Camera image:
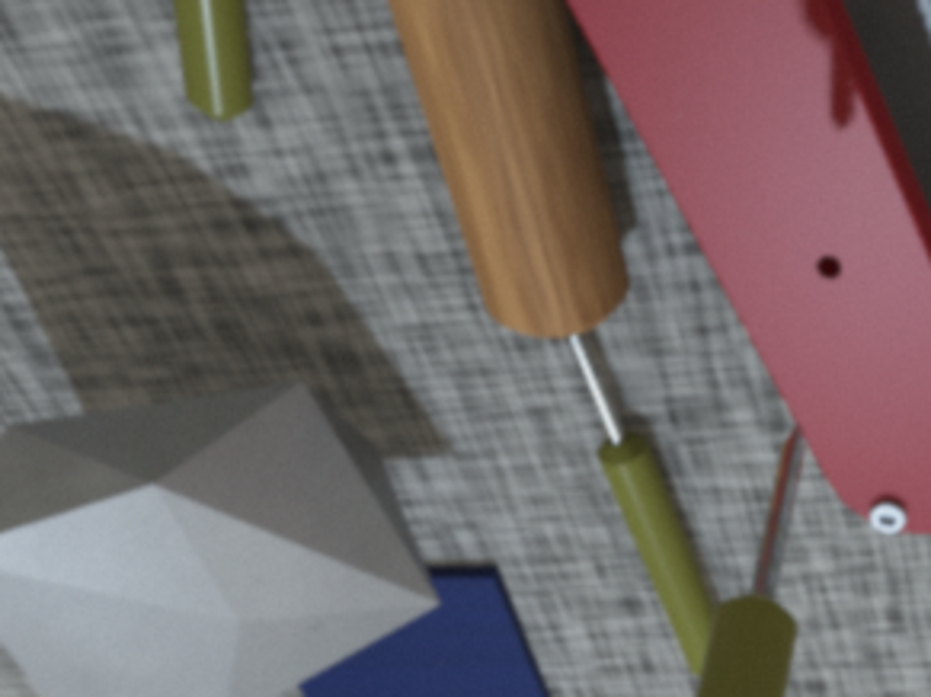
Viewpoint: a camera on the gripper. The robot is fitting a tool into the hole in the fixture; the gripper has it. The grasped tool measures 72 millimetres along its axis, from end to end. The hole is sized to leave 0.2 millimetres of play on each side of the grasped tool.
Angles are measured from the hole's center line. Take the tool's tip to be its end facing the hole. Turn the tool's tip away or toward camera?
away
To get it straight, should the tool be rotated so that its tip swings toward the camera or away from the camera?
Away from the camera
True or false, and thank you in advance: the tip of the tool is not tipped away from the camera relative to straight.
True
